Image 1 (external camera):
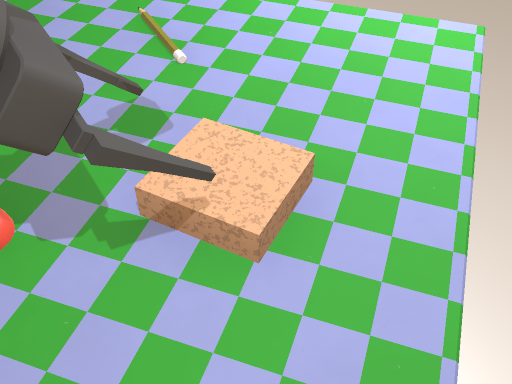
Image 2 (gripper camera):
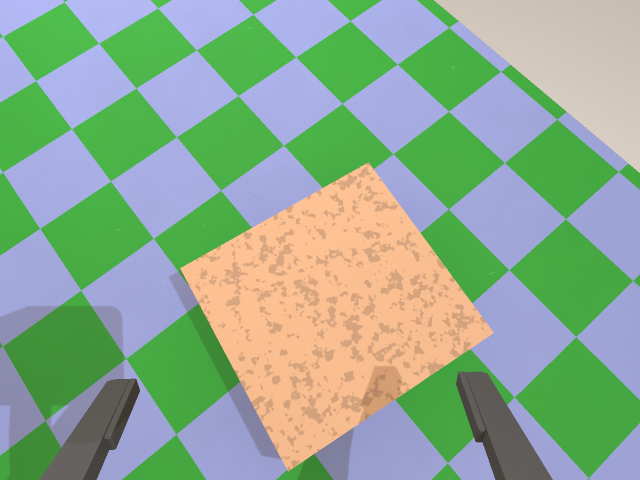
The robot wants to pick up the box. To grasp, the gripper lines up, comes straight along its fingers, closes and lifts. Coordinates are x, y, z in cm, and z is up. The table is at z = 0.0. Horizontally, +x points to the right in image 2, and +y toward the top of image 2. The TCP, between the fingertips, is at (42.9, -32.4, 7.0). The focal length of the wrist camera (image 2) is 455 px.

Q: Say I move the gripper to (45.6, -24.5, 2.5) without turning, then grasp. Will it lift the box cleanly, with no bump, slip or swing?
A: No
